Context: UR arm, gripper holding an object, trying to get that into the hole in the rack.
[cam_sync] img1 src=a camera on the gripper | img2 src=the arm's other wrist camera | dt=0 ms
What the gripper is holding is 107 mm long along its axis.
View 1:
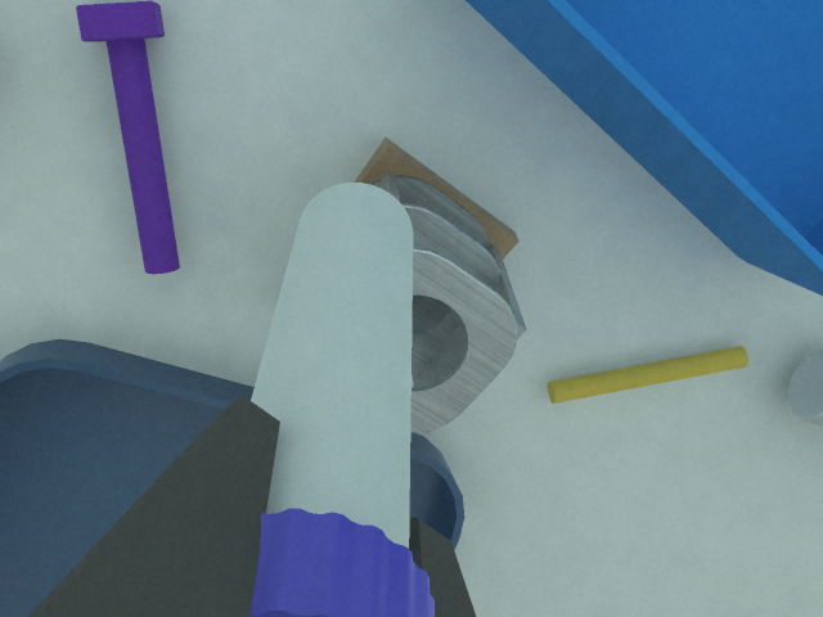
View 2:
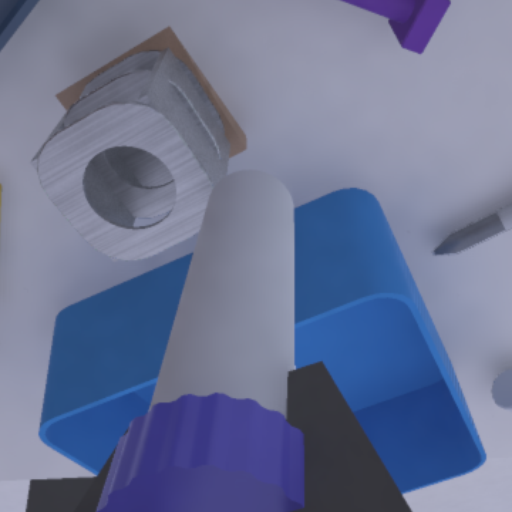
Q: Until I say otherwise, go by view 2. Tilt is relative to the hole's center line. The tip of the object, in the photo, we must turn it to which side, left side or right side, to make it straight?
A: left
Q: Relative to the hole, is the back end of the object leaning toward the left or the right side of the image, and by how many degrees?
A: Toward the left side, 3 degrees
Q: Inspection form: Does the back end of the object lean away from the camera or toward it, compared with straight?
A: The back end leans 4° toward the camera.
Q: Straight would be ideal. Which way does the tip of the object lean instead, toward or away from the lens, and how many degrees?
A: Away from the lens, 4°
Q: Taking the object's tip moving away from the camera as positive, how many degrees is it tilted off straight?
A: 4°
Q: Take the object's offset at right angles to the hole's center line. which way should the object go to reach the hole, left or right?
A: left
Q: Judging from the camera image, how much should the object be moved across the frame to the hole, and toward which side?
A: 33.7 mm toward the left
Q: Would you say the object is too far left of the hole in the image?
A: No
